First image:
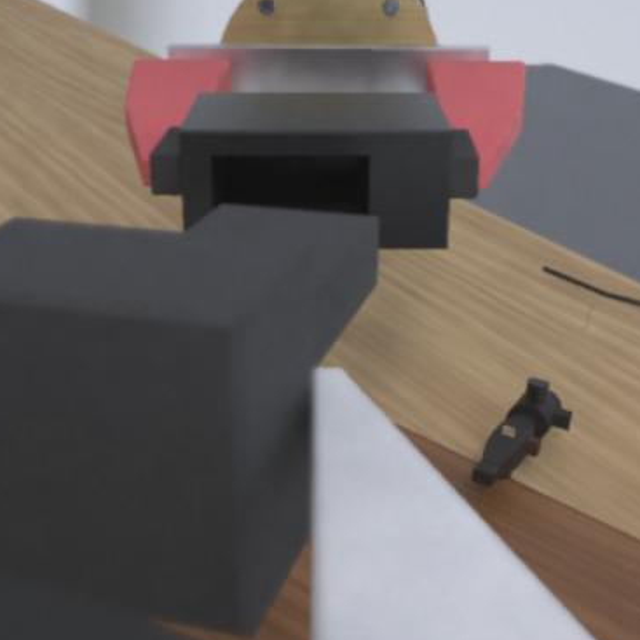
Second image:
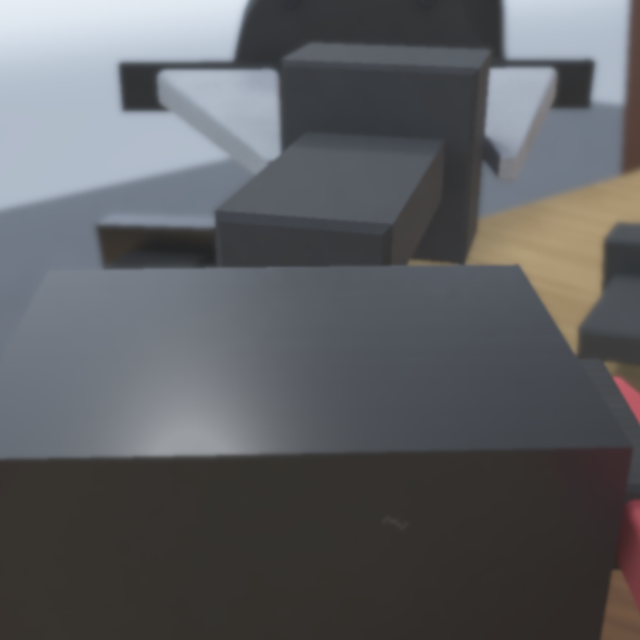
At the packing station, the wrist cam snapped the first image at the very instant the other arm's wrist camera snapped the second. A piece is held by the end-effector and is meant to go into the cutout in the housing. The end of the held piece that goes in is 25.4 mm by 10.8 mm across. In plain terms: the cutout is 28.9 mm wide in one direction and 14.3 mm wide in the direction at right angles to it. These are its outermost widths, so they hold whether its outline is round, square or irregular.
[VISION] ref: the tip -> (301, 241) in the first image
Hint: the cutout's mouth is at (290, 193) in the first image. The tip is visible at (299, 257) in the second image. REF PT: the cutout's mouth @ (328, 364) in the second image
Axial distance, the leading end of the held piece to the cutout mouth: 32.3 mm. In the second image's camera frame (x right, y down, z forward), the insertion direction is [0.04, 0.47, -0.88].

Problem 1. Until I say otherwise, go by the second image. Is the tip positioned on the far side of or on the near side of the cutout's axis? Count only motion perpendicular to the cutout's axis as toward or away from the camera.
near side
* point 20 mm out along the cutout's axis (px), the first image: (288, 225)
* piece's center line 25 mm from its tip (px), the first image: (248, 294)
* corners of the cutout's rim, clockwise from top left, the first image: (210, 155), (370, 155), (368, 231), (213, 231)
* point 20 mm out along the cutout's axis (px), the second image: (320, 297)

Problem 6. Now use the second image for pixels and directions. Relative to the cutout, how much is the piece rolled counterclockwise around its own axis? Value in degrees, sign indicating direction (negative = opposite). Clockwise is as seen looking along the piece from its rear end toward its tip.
0.0

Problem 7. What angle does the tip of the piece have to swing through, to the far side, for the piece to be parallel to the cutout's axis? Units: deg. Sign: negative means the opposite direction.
2.0

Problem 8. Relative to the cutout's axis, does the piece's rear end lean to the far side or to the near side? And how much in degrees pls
2.0° to the far side

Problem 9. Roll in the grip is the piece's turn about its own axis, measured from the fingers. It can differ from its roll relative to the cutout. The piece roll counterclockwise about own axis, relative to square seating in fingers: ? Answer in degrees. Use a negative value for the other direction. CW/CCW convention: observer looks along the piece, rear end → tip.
0.1
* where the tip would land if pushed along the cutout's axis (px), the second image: (307, 356)
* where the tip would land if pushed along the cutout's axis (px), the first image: (303, 188)
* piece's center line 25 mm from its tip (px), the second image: (340, 207)
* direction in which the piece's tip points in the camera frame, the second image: [-0.25, 0.44, -0.86]
